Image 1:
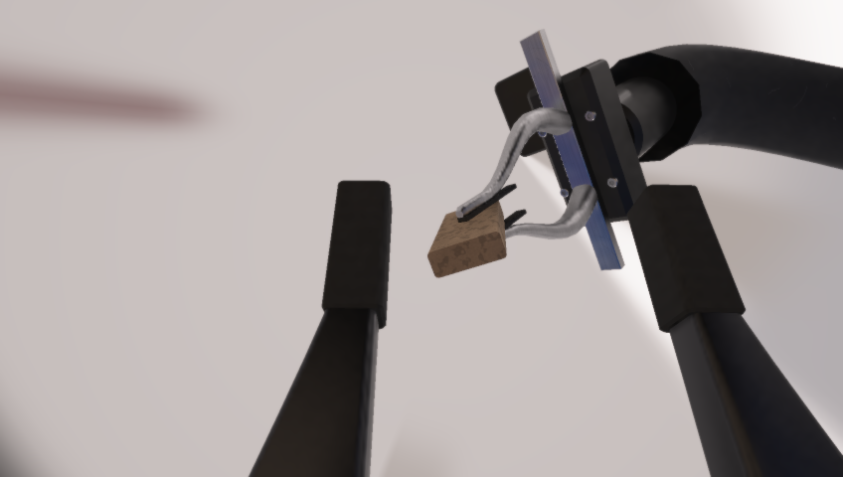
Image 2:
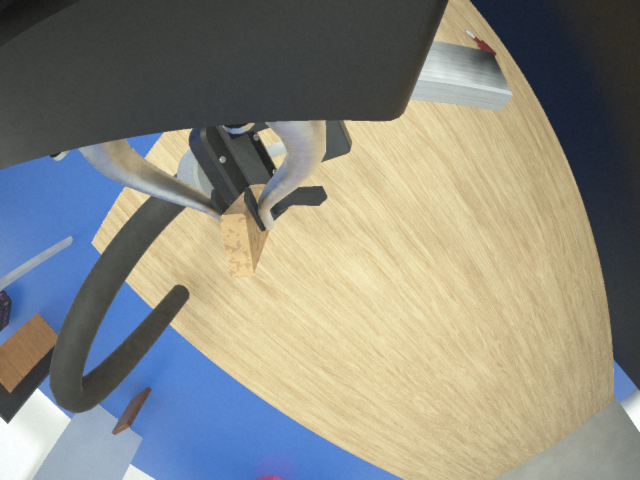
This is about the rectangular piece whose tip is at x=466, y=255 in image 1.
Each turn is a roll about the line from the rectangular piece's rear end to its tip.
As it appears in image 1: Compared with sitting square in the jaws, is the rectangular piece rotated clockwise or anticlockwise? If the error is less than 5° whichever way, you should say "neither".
neither
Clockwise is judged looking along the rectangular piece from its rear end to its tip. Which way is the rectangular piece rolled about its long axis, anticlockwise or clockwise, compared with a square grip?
Anticlockwise
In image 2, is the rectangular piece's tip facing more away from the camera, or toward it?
Away
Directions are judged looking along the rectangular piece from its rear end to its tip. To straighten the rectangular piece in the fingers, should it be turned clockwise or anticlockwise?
Clockwise
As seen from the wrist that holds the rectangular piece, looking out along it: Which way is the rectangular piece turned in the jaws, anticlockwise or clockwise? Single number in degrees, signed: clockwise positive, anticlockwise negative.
-2.5
